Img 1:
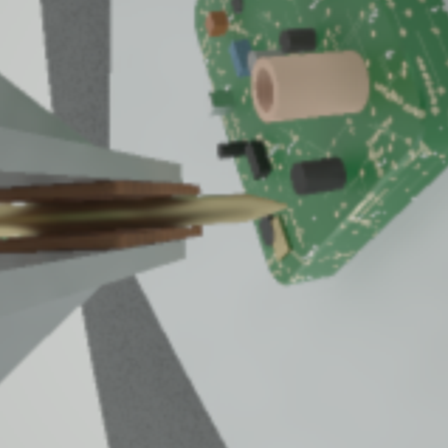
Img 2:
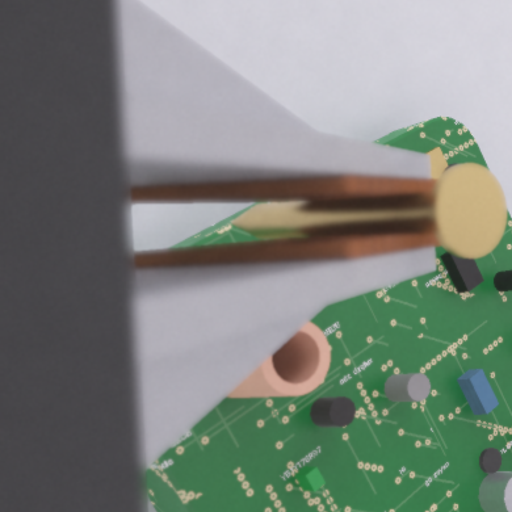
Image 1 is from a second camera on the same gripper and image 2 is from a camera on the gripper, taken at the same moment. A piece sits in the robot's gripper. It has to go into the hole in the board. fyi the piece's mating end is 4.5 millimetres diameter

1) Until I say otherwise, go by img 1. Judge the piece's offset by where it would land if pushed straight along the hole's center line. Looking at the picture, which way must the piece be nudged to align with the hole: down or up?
Up
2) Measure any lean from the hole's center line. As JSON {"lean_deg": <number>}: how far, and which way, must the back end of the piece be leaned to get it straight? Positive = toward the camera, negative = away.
{"lean_deg": 3}
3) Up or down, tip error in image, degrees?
Down 6°
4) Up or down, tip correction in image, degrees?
Up 6°
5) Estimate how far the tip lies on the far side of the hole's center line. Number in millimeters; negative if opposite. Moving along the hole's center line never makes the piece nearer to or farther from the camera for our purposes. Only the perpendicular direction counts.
-9.1
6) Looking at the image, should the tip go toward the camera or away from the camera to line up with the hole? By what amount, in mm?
away, 9.1 mm
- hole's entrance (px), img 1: (264,90)
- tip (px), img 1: (286,205)
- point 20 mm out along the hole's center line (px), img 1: (148,102)
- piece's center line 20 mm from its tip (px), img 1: (159,212)
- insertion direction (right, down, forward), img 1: [0.87, -0.15, 0.47]
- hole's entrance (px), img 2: (296,357)
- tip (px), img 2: (234,222)
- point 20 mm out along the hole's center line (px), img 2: (378,350)
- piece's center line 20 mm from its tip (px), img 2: (323,218)
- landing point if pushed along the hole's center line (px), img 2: (223,225)
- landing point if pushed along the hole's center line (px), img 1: (302,203)
